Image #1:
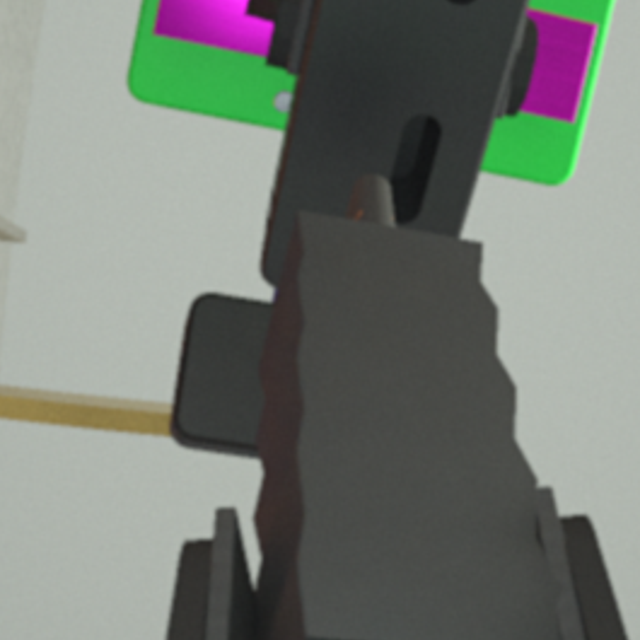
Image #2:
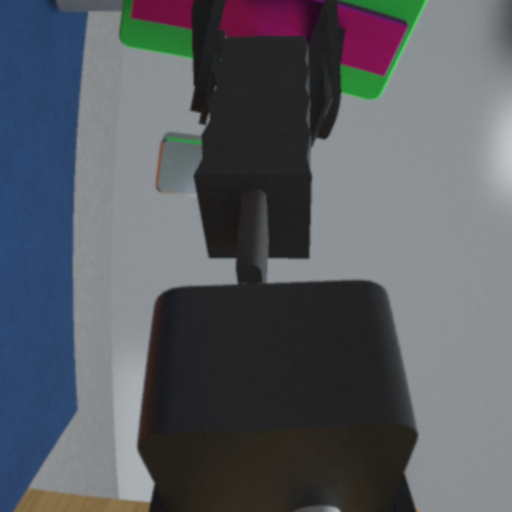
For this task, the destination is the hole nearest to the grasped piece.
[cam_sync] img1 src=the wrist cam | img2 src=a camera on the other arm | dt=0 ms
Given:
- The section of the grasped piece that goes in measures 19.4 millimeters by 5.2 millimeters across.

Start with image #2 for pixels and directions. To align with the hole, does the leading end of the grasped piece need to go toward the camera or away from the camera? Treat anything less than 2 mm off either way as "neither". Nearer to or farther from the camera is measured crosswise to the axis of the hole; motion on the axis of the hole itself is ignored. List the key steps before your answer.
Image #2: leading end at [251, 292], hole at [304, 389]
Image #1: leading end at [360, 225], hole at [412, 170]
Let g be the gap along the axis, d the offset away from image #2's camera, and s the offset to the right in image #2
s ≈ -9.2 mm
In image #2 it looks 20.2 mm out along the axis: 0.84 g - 0.54 d - 0.03 s = 20.2
In image #1 it looks 7.0 mm out along the axis: 0.41 g - 0.85 d + 0.33 s = 7.0
Solving: g = 23.4 mm, d = -0.5 mm
So: neither
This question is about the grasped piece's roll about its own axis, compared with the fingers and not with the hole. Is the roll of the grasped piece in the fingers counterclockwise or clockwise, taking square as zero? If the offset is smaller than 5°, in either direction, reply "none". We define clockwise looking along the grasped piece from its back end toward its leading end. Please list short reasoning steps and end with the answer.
Across its leading end, its midline runs from [238, 292] to [263, 292]
Square in the fingers, that would run from [238, 290] to [263, 294]
So it's rolled about 17° clockwise
So: clockwise
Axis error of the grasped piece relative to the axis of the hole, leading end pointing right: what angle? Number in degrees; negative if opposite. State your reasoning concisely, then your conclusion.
Leading end at [251, 292]
50 mm back along its center line: [261, 134]
If it were straight, that would be at [251, 154]
The difference has a component of 11.5 px right
At about 3.8 px/mm, that's 11.5 / 3.8 = 3.0 mm
Its back end leans asin(3.0 / 50) = 3° that way, so its leading end points left
So: -3
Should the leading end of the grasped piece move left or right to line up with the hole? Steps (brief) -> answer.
Leading end at [251, 292], hole at [304, 389]
Gap along the axis ≈ 23.2 mm
Pushed straight in, it lands at [252, 390]
Its miss has a component of 52.7 px left
Scale that way ≈ 5.72 px/mm
Offset = 52.7 / 5.72 = 9.2 mm
So: right
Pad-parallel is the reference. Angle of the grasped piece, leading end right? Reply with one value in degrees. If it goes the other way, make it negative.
-1
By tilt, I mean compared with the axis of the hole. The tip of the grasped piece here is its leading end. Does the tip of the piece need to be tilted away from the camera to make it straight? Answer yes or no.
no
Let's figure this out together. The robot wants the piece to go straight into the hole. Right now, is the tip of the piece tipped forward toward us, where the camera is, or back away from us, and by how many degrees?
Back away from us, 7 degrees.
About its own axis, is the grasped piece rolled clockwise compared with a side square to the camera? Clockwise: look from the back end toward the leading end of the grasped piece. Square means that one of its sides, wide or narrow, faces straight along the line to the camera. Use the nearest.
yes
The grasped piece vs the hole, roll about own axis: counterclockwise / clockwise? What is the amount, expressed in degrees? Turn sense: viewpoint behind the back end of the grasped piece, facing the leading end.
clockwise, 1°
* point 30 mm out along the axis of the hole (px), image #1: [424, 255]
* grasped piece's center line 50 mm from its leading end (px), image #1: [379, 480]
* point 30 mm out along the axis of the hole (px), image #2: [294, 268]
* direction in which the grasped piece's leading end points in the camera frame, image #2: [0.00, 0.80, -0.60]
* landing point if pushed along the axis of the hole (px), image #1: [358, 162]
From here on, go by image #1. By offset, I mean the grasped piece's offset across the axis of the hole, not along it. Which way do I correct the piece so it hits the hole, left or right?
right
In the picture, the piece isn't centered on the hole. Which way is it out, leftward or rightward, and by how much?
Leftward, 9.0 mm
